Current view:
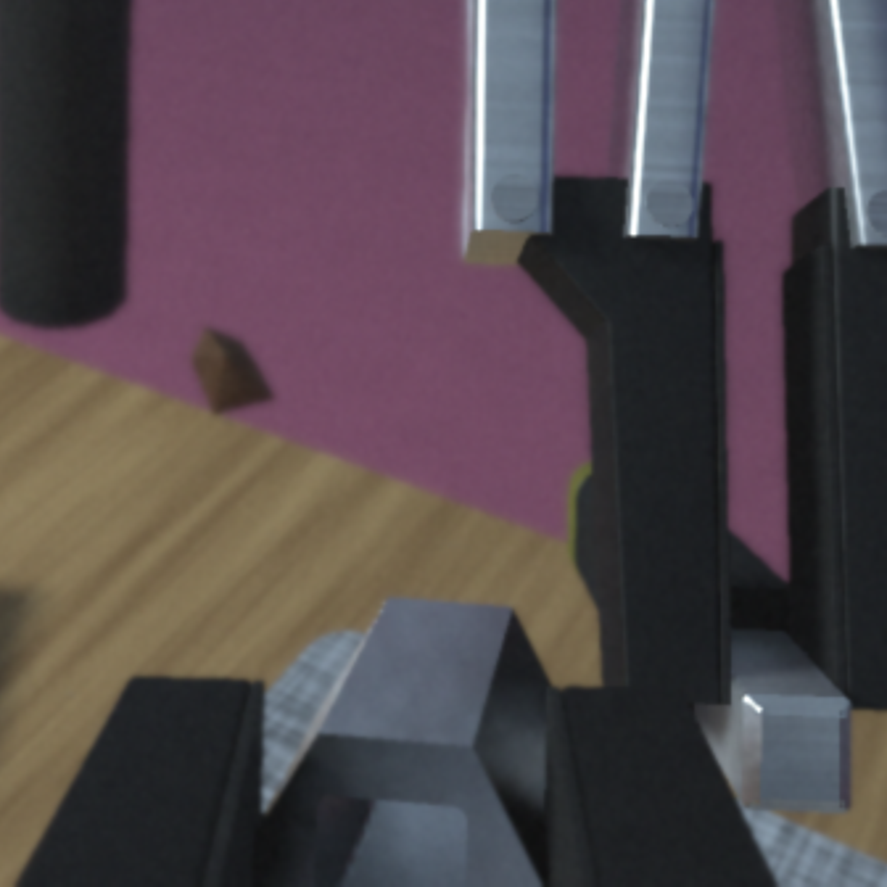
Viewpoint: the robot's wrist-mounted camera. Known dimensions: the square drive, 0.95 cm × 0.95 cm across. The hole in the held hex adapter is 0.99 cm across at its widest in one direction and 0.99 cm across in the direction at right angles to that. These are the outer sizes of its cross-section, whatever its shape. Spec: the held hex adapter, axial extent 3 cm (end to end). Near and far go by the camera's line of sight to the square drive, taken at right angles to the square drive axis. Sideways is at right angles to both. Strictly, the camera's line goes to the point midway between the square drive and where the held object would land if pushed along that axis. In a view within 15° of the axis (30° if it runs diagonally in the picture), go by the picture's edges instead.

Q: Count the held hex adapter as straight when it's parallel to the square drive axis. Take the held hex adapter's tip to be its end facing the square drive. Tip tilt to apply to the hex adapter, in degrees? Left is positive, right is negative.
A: +10°

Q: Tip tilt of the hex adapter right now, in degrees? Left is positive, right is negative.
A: -10°

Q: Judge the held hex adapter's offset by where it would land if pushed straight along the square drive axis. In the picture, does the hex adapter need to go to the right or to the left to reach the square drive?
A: It needs to go to the right.

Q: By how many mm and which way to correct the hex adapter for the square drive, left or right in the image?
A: 25.5 mm right

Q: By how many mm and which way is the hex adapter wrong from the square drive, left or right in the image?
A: 25.5 mm left

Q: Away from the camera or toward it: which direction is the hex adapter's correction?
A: Away from the camera.

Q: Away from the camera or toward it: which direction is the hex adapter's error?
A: Toward the camera.
